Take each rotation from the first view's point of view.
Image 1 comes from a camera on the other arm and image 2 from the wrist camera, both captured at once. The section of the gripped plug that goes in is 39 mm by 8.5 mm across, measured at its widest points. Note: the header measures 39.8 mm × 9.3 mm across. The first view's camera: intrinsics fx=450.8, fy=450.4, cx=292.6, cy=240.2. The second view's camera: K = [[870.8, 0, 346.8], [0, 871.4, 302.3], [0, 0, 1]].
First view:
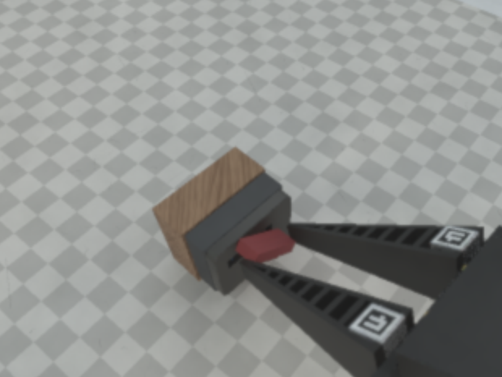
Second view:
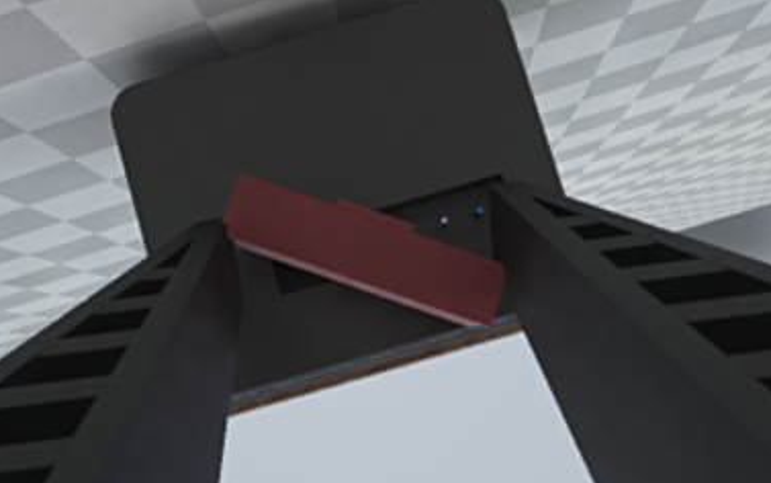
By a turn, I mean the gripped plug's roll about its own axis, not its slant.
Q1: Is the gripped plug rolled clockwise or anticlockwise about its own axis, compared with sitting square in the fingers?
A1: Clockwise
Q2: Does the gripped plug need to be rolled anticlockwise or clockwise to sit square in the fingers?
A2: Anticlockwise
